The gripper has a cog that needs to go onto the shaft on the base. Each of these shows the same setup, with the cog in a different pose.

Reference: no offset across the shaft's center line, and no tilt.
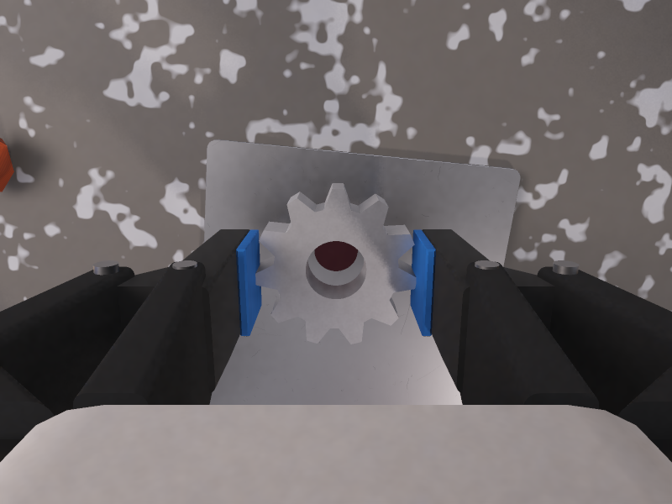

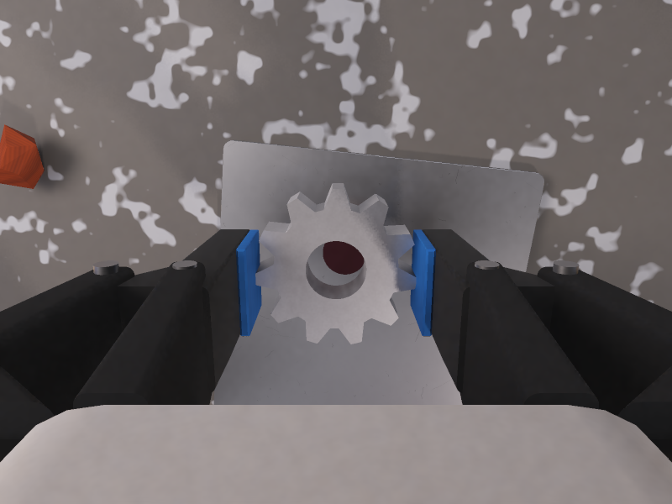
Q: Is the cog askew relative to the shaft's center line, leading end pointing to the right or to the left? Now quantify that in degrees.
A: 6° left
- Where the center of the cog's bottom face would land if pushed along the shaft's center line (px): (338, 252)
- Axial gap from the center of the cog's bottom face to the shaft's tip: 6.6 mm
